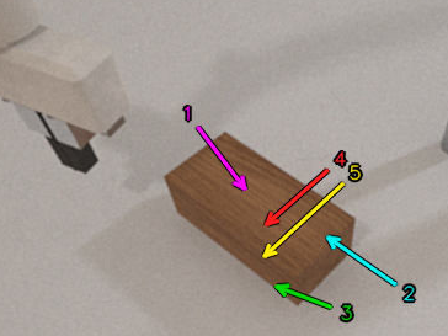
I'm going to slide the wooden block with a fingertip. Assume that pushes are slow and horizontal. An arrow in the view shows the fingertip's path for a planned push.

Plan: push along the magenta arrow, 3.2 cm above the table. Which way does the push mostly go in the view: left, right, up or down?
down

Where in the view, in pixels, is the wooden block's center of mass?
(259, 215)

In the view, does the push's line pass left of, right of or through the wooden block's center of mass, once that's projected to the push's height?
Through it

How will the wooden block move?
It slides along with almost no turn.
